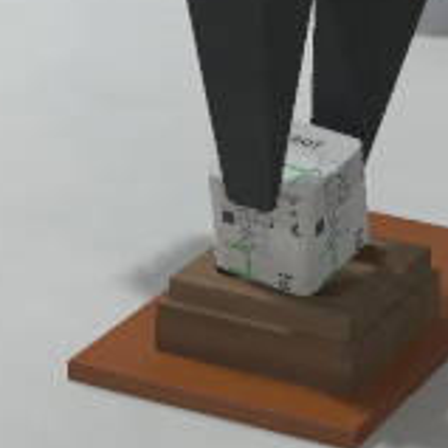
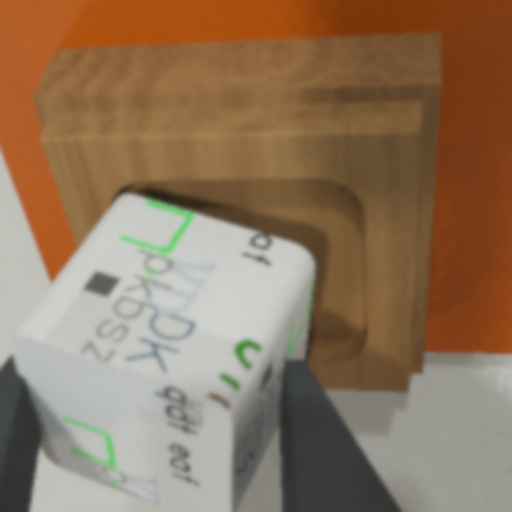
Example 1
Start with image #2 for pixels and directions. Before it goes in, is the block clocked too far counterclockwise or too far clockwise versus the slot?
clockwise

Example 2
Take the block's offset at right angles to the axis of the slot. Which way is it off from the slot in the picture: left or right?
Left

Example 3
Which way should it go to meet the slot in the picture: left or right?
Right

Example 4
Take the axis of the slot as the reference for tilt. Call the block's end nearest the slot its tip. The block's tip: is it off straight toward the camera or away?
Toward, by 4°.

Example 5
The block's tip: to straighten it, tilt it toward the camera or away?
Away, by 4°.

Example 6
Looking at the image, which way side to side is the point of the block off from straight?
Right

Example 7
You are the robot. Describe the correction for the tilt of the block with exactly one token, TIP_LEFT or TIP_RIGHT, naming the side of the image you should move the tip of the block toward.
TIP_LEFT

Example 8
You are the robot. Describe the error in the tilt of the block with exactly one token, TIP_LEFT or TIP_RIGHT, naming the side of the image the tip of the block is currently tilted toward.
TIP_RIGHT
